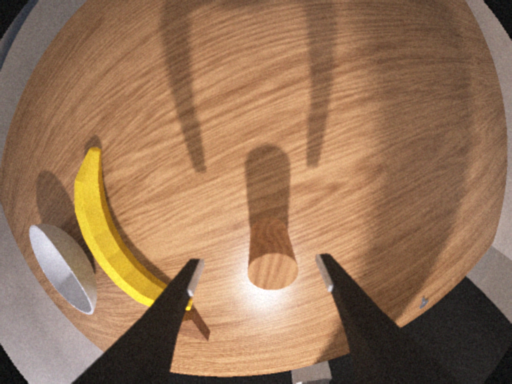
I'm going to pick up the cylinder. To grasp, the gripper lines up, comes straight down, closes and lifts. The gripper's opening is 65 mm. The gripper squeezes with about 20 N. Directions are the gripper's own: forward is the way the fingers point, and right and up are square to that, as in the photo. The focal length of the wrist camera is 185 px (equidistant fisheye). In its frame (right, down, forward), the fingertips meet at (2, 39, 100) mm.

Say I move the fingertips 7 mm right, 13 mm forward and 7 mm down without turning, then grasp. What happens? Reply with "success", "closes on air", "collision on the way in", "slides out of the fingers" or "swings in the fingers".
success

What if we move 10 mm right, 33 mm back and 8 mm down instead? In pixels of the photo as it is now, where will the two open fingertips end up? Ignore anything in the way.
(212, 315) and (347, 305)
